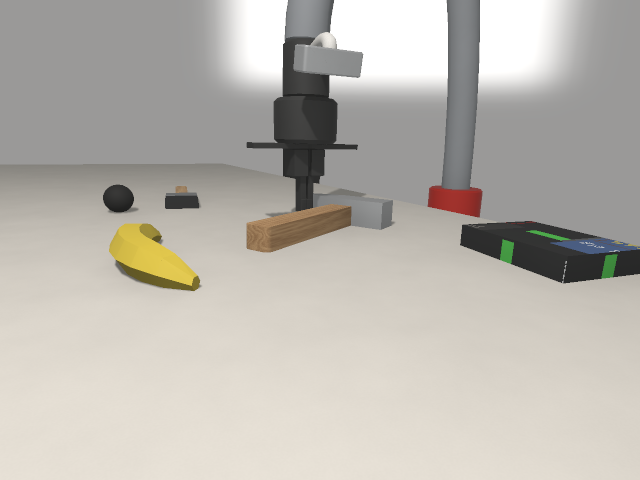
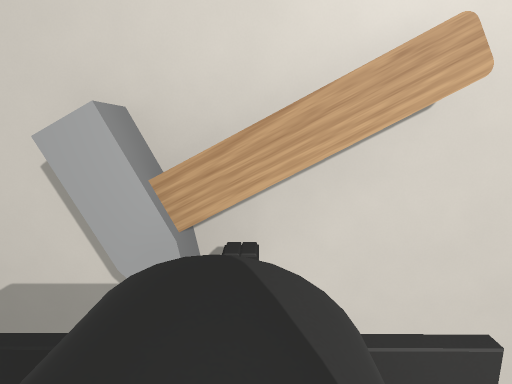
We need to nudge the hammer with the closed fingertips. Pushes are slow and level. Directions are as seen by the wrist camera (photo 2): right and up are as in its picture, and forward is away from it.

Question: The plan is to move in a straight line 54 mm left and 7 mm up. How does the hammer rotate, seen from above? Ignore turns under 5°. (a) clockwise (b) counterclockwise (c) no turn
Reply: a

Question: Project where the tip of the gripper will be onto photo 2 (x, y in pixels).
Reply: (133, 241)

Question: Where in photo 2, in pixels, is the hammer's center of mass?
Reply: (150, 203)
